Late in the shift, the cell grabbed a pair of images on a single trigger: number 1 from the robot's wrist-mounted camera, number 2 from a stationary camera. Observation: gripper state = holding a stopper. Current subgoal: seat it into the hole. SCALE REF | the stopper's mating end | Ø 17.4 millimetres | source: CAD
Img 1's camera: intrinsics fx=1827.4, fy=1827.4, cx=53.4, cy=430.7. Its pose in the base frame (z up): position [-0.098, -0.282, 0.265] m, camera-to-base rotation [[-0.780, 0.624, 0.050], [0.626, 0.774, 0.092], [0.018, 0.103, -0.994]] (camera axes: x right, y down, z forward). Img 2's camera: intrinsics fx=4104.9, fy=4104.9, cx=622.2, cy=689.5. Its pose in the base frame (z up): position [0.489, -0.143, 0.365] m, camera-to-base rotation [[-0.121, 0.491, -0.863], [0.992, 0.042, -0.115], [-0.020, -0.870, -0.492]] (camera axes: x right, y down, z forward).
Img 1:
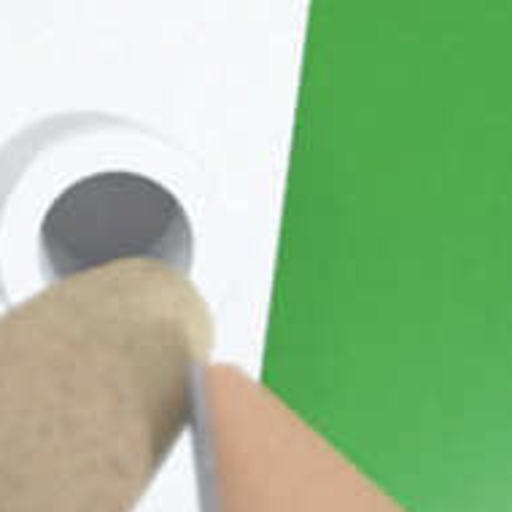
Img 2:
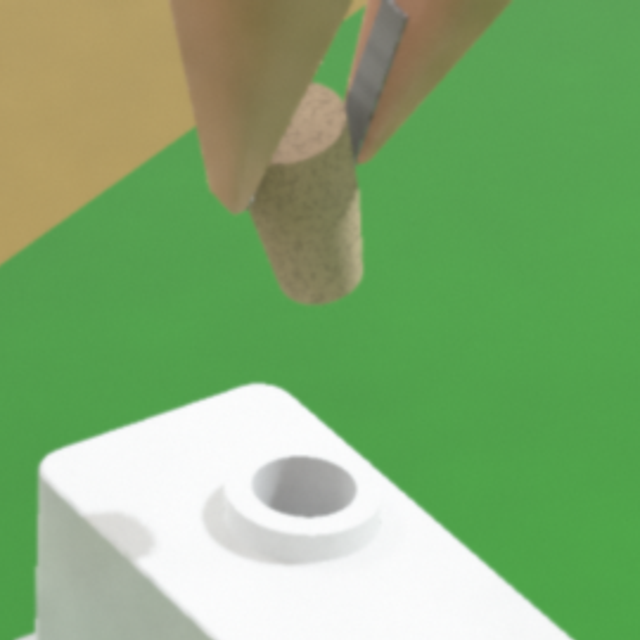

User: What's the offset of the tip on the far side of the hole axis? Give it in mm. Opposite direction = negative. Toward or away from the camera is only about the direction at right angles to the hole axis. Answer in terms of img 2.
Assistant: 1.4
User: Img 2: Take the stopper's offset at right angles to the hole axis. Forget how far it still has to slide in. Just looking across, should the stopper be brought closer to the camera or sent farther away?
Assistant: closer
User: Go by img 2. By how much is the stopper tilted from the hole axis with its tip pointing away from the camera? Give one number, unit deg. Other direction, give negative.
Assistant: 12.4
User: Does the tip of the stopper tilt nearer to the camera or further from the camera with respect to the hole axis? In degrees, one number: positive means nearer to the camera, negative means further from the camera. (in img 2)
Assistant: -12.4
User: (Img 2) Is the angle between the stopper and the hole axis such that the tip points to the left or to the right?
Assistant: right
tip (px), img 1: (141, 331)
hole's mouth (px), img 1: (115, 248)
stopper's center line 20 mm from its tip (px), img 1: (78, 394)
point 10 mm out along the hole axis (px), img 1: (118, 268)
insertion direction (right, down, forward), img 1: [0.00, -0.30, 0.95]
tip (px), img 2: (320, 274)
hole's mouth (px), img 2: (304, 486)
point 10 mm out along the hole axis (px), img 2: (307, 437)
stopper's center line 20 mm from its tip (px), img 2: (300, 183)
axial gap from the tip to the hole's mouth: 40.9 mm
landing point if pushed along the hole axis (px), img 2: (305, 481)
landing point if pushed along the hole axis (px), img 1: (125, 240)
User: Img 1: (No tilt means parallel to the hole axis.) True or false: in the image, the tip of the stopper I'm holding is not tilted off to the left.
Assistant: True
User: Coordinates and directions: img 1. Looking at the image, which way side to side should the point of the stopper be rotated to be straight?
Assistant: Left
